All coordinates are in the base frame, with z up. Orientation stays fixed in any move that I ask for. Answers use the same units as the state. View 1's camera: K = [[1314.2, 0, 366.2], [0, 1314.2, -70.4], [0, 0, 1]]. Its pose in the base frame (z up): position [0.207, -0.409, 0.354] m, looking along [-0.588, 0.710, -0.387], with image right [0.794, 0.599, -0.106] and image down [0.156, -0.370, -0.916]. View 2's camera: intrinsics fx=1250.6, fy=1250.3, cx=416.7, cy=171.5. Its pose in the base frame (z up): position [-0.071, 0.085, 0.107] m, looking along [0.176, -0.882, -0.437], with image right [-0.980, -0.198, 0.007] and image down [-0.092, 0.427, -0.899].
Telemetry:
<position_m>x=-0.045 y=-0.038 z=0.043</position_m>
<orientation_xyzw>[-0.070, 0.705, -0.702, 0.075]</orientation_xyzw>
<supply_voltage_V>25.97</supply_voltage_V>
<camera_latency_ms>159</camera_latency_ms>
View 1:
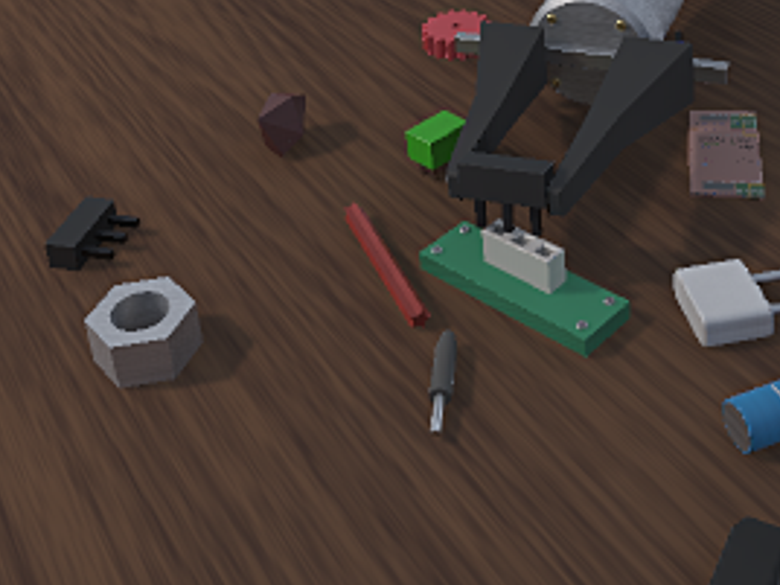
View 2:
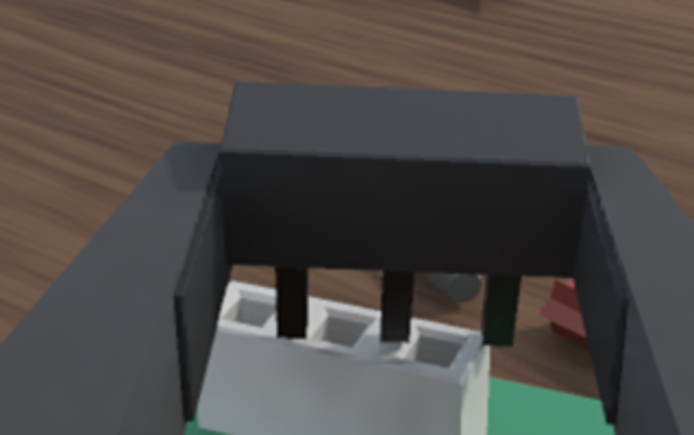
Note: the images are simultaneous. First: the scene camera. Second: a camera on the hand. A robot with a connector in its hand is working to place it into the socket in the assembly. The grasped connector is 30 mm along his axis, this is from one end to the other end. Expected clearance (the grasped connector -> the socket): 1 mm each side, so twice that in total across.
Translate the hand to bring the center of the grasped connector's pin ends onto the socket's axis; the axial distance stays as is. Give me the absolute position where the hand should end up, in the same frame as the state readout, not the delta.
x=-0.038 y=-0.039 z=0.043
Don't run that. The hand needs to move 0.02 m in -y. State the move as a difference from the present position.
x=0.000 y=-0.020 z=0.000
